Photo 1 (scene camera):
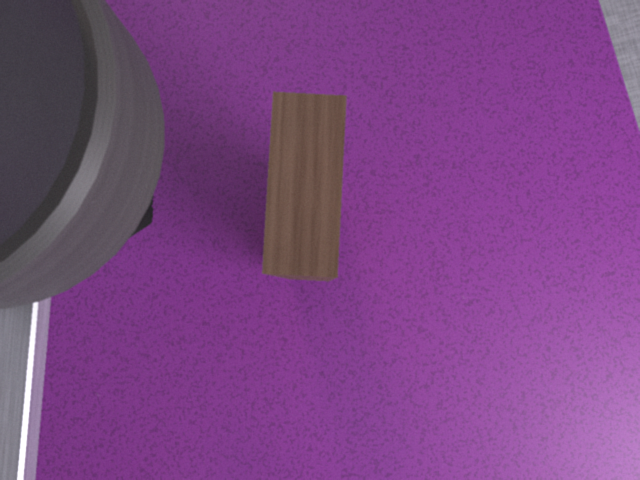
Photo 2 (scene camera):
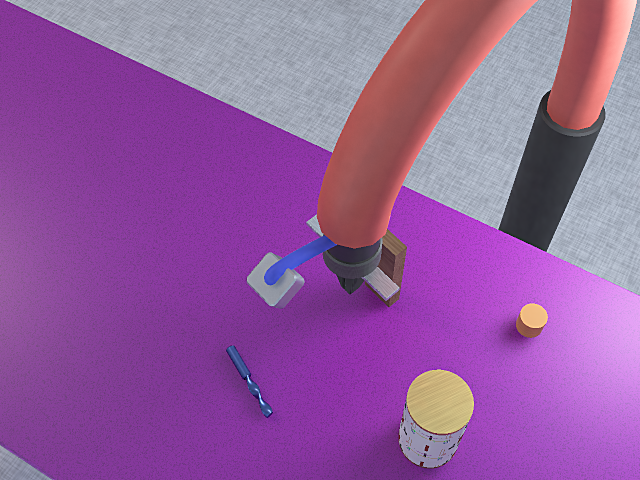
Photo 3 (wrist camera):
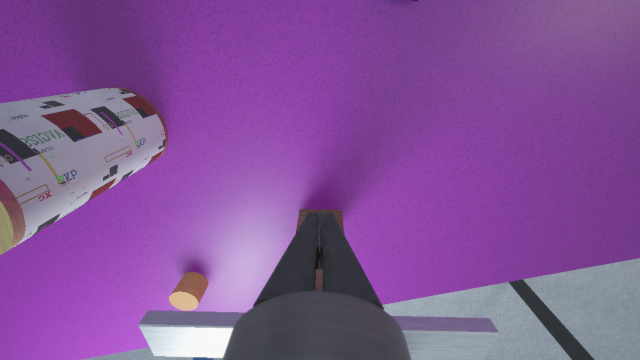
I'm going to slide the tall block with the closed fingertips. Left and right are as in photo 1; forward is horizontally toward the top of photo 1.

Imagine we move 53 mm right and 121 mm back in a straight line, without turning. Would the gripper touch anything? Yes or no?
No
